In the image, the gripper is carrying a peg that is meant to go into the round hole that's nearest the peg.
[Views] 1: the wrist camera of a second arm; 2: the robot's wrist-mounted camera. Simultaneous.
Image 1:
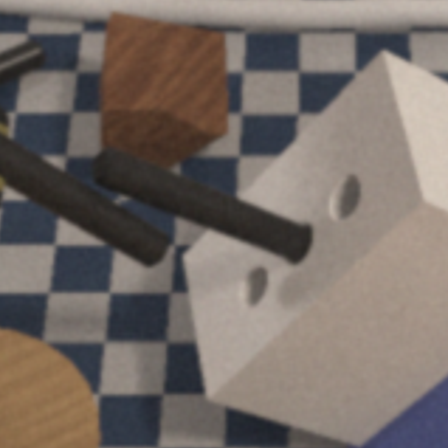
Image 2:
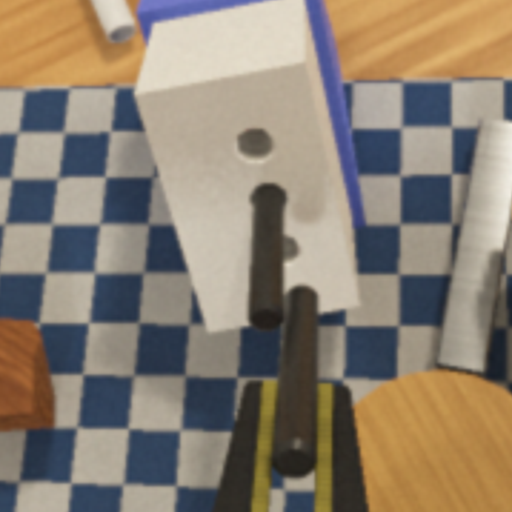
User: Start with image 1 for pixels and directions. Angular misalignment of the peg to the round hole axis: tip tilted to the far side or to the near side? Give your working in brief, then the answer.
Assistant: If it were straight, the peg would be seen about 61° from end-on
It's seen about 52° from end-on
Its rear end leans 61 - 52 = 9° to the near side, so its tip points to the far side
=> Far side
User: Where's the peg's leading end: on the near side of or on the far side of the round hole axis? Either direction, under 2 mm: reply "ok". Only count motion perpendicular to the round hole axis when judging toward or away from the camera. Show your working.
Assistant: Image 1: tip at (158, 251), round hole at (253, 285)
Image 2: tip at (301, 298), round hole at (282, 250)
Let g be the gap along the axis, d the offset away from image 1's camera, and s the offset downward in image 1
s ≈ 0.1 mm
In image 1 it looks 14.8 mm out along the axis: 0.84 g + 0.55 d = 14.8
In image 2 it looks 3.4 mm across the axis (right is positive): -0.58 d + 0.82 s = 3.4
Solving: g = 21.4 mm, d = -5.7 mm
=> Near side
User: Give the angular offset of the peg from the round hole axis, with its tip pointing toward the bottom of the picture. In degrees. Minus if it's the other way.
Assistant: 8
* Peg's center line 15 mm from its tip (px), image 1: (84, 207)
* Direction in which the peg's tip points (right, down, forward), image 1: [0.63, 0.29, 0.72]
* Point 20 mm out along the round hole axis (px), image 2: (281, 315)
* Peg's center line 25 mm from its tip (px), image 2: (298, 368)
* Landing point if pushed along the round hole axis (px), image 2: (300, 230)
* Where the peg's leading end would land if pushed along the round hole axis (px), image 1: (272, 293)
